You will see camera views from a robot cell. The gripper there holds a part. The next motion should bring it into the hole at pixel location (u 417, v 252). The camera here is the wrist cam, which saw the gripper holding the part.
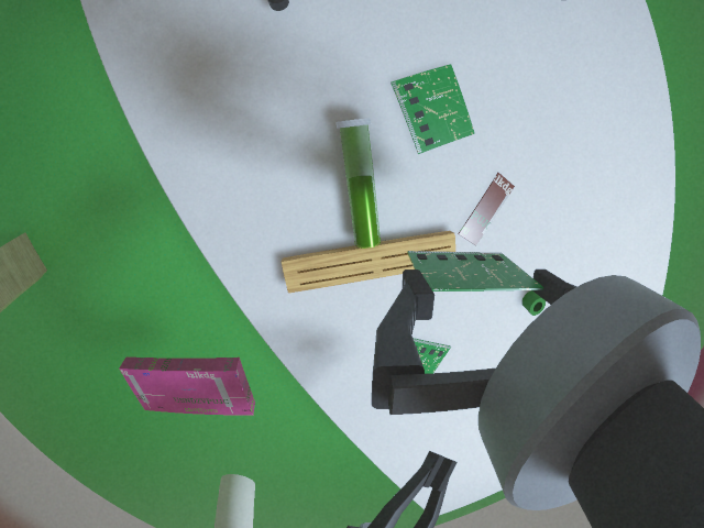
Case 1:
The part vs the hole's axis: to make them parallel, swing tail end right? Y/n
yes
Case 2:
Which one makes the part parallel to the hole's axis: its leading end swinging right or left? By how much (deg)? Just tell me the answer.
6° left
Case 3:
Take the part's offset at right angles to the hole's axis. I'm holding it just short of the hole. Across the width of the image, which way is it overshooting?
To the right.
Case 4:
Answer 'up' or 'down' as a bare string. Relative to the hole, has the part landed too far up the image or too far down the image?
up
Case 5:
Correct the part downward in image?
Yes
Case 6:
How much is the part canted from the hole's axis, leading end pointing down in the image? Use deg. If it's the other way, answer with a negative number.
-5
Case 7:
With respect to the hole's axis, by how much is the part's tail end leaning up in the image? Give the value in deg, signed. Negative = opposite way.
-5
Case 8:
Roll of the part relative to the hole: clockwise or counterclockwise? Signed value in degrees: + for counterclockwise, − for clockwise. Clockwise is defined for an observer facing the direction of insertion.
-8
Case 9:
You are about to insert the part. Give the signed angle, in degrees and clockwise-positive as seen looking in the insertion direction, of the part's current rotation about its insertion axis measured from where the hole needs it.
+8°
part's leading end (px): (456, 252)
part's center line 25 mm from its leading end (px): (467, 264)
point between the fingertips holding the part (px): (480, 280)
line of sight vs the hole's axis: 22°
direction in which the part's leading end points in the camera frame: [0.03, -0.35, 0.94]
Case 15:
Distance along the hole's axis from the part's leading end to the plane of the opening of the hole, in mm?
Can't tell exactly at this size: about 64 to 96 mm. A closer look would help.
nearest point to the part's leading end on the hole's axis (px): (449, 279)
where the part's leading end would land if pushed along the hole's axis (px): (421, 231)
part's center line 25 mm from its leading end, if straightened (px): (471, 261)
